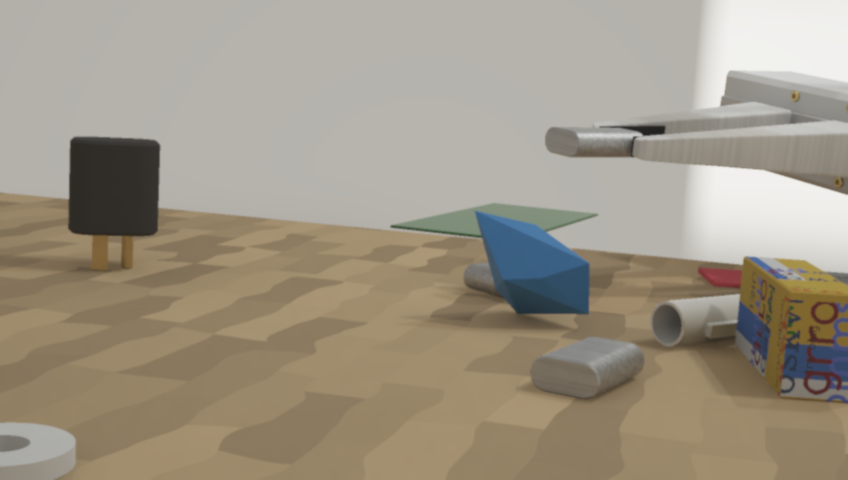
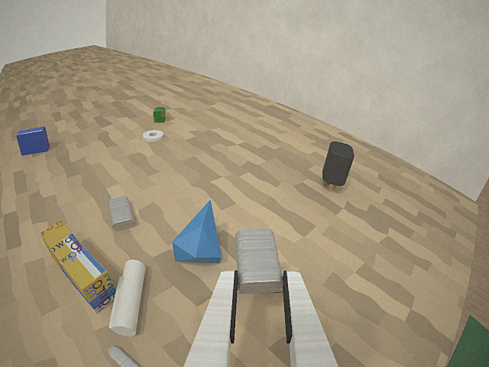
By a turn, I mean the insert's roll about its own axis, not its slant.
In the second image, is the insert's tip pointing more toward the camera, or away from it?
away

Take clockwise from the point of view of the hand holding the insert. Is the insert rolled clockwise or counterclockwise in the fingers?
clockwise
